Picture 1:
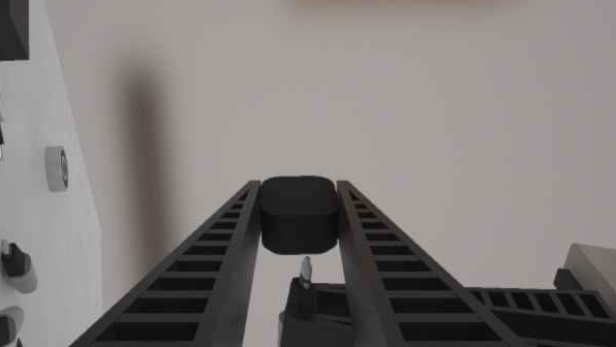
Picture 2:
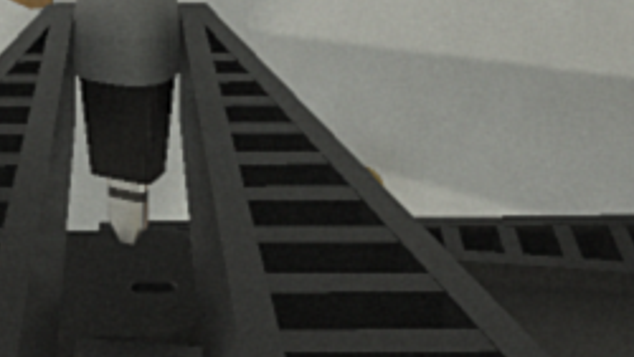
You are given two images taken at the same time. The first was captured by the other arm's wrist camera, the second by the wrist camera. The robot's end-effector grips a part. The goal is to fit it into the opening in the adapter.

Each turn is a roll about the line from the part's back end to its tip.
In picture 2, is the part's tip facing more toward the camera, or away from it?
away
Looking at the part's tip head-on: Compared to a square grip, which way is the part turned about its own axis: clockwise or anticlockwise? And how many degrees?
26.8° anticlockwise
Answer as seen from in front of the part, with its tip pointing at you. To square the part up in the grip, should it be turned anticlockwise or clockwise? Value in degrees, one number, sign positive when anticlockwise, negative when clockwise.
-26.8
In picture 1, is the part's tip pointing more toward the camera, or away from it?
toward
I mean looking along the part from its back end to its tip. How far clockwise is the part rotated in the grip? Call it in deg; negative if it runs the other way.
+26.8
